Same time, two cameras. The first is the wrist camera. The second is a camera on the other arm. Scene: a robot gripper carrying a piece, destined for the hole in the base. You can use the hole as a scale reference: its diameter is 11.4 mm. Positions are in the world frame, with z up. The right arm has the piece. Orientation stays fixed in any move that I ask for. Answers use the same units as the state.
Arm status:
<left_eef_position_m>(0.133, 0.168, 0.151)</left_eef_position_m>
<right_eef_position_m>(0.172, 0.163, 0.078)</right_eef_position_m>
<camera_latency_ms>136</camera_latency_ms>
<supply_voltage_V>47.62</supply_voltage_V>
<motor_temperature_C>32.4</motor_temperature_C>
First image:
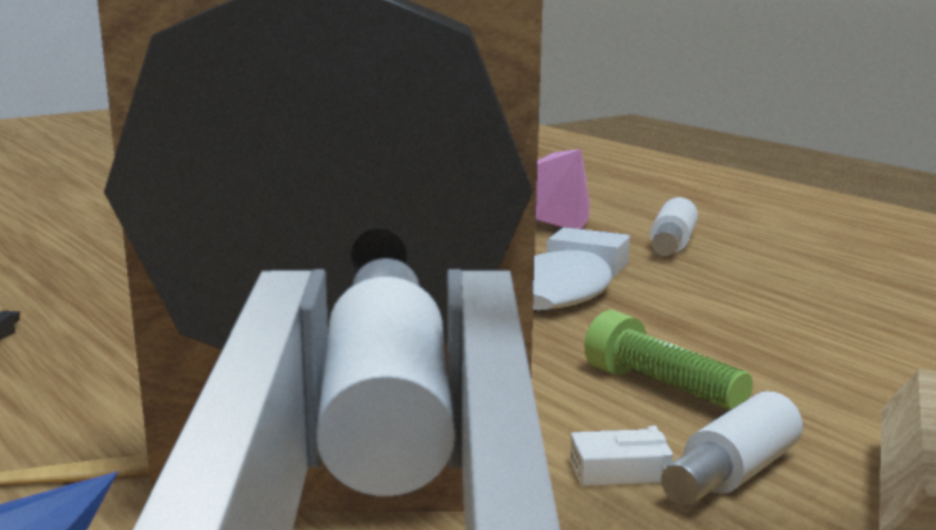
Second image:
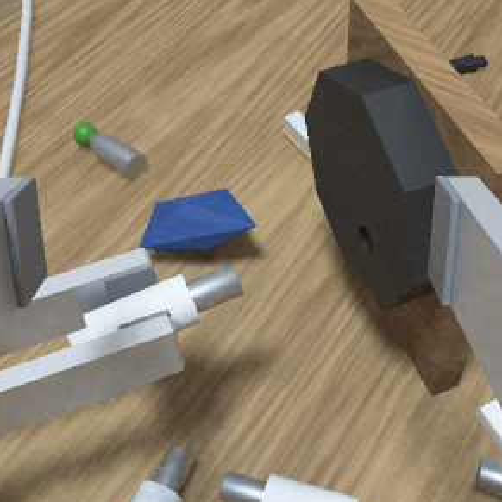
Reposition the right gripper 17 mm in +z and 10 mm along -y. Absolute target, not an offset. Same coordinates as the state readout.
(0.172, 0.153, 0.095)
